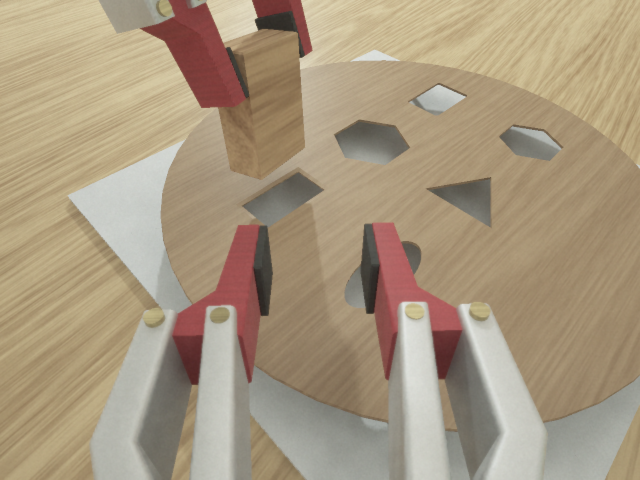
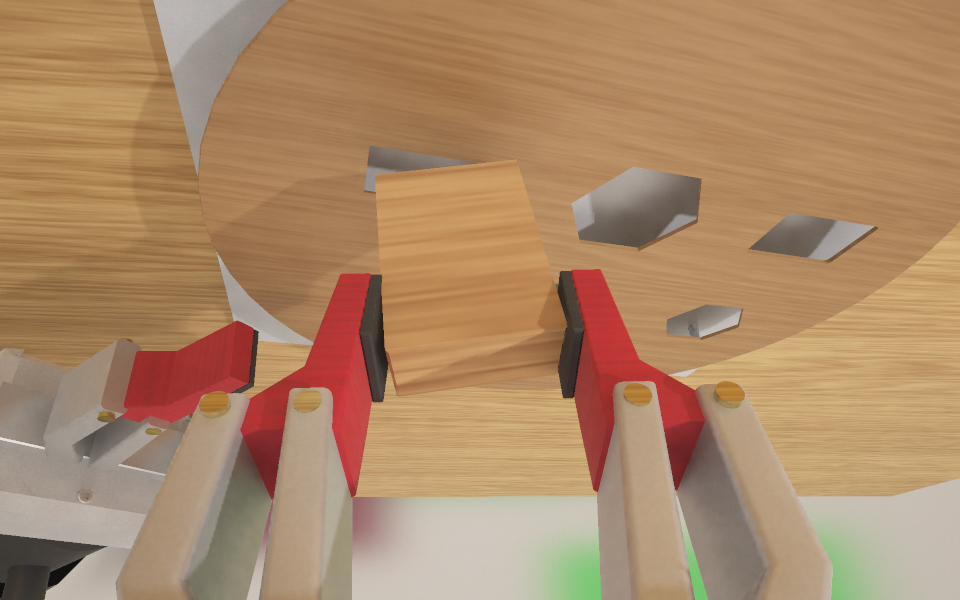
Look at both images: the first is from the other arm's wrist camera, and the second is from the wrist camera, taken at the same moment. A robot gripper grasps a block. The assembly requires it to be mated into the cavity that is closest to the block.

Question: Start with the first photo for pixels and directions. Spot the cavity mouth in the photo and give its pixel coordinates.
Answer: (283, 196)
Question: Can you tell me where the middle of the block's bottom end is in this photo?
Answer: (269, 159)
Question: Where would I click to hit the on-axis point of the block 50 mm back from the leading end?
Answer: (255, 52)
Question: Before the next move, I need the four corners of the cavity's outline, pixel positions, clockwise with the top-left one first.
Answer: (241, 204), (298, 170), (324, 188), (267, 226)
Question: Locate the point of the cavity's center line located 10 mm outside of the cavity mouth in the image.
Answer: (282, 181)
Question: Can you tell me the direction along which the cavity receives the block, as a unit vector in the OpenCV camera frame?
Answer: [-0.02, 0.65, 0.76]
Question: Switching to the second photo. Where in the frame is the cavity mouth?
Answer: (430, 181)
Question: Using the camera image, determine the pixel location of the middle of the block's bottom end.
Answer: (448, 193)
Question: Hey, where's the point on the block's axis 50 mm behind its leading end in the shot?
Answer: (475, 345)
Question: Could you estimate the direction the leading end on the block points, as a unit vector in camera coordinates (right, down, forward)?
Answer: [-0.15, -0.77, 0.62]
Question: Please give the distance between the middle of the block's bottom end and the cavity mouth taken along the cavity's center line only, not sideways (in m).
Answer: 0.015 m
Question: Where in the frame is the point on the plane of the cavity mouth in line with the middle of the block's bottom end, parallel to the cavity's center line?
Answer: (448, 153)
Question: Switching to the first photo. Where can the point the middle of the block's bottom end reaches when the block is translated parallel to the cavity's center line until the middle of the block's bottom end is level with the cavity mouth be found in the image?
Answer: (271, 181)
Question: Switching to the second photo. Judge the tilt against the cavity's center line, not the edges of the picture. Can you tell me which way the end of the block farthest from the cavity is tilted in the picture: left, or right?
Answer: Right
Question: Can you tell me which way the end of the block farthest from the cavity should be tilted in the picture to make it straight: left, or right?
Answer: Left
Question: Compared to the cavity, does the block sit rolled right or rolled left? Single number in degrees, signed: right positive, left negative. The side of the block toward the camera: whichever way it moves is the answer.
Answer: -14.2
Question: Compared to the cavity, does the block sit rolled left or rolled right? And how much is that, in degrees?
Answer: left, 14.2°
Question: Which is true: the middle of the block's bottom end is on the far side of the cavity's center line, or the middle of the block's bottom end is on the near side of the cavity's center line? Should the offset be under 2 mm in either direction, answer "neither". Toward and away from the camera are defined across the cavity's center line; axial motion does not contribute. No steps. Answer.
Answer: near side
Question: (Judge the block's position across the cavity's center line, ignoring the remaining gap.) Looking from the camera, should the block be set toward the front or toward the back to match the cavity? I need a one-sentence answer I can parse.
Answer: It should be set toward the back.
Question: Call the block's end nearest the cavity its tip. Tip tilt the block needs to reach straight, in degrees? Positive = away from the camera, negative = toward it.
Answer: -8.7°
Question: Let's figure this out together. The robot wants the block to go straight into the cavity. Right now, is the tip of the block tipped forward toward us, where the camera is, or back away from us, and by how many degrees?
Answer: Back away from us, 8.7 degrees.
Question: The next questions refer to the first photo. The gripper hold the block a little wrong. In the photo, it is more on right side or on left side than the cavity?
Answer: Left side
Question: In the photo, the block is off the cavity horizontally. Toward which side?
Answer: The left side
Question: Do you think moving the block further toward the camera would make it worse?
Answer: No
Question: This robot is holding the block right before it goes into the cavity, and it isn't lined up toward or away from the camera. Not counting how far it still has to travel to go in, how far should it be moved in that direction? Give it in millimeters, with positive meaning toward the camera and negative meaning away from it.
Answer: +12 mm
